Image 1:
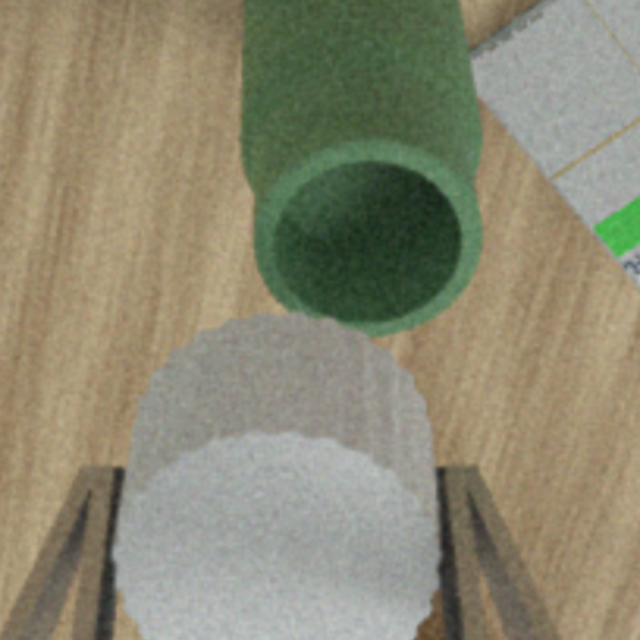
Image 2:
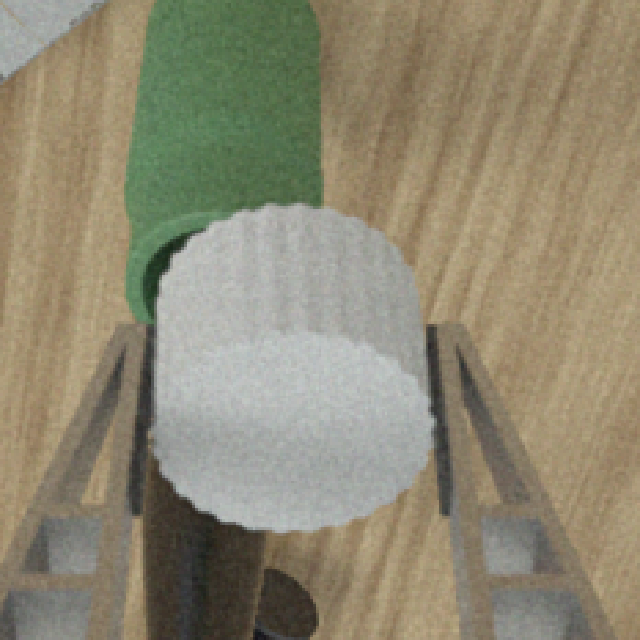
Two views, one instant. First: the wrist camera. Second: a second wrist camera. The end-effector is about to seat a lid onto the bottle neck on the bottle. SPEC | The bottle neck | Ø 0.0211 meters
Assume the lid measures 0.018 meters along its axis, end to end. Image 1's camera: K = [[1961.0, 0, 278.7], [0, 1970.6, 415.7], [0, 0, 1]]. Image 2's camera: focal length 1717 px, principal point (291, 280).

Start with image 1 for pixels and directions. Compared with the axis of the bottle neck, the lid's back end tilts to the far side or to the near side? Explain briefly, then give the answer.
Leading end at (282, 442)
10 mm back along its center line: (279, 508)
If it were straight, that would be at (282, 514)
The difference has a component of 6.3 px to the near side
At about 9.36 px/mm, that's 6.3 / 9.36 = 0.7 mm
Its back end leans asin(0.7 / 10) = 4° that way, so its leading end points to the far side
Final answer: near side
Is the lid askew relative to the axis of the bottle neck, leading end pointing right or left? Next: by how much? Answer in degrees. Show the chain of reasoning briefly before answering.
Leading end at (282, 442)
10 mm back along its center line: (279, 508)
If it were straight, that would be at (282, 514)
The difference has a component of 3.2 px left
At about 11.99 px/mm, that's 3.2 / 11.99 = 0.3 mm
Its back end leans asin(0.3 / 10) = 2° that way, so its leading end points right
Final answer: 2° right
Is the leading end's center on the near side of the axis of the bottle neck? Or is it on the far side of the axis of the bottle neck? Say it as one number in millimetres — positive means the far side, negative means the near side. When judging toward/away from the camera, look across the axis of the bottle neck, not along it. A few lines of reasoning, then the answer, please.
Image 1: leading end at (282, 442), bottle neck at (367, 244)
Image 2: leading end at (288, 307), bottle neck at (218, 290)
Let g be the gap along the axis, d the offset away from image 1's camera, and s the offset to the right in image 1
s ≈ -8.2 mm
In image 1 it looks 16.5 mm out along the axis: 0.52 g + 0.85 d + 0.04 s = 16.5
In image 2 it looks 1.2 mm out along the axis: 0.6 g - 0.8 d + 0.09 s = 1.2
Solving: g = 16.3 mm, d = 9.8 mm
Final answer: 9.8
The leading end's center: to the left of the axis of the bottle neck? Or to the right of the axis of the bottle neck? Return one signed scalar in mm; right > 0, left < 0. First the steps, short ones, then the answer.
Leading end at (282, 442), bottle neck at (367, 244)
Gap along the axis ≈ 16.3 mm
Pushed straight on, it lands at (282, 337)
Its miss has a component of 88.5 px left
Scale that way ≈ 10.78 px/mm
Offset = 88.5 / 10.78 = 8.2 mm
Final answer: -8.2
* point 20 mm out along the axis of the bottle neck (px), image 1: (376, 371)
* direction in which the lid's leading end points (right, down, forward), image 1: [0.03, -0.54, 0.84]
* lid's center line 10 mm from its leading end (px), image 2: (290, 375)
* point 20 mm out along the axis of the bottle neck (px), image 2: (211, 408)
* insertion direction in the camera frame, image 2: [0.00, -0.59, 0.81]
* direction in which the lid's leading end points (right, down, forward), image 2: [-0.03, -0.64, 0.76]
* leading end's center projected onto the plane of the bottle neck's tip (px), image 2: (288, 215)
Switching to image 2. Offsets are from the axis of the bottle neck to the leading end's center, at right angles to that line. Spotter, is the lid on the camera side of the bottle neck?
Yes
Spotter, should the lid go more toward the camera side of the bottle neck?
No
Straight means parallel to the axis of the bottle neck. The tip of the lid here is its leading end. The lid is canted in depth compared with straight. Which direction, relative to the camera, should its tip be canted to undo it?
Away from the camera
